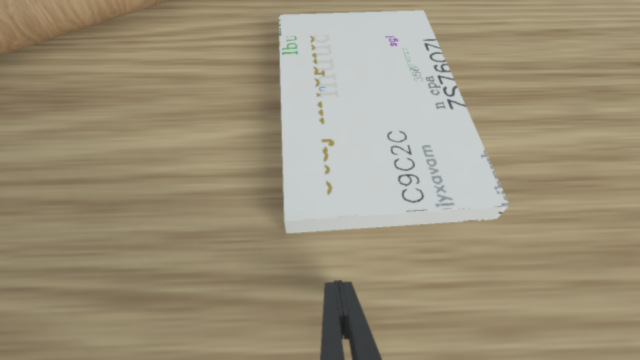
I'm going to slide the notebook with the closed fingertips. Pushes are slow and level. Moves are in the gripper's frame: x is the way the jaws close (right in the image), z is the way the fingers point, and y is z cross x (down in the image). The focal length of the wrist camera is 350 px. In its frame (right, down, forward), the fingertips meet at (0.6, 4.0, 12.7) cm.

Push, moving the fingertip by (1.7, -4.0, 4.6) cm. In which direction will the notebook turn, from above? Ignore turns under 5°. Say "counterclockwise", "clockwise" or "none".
none
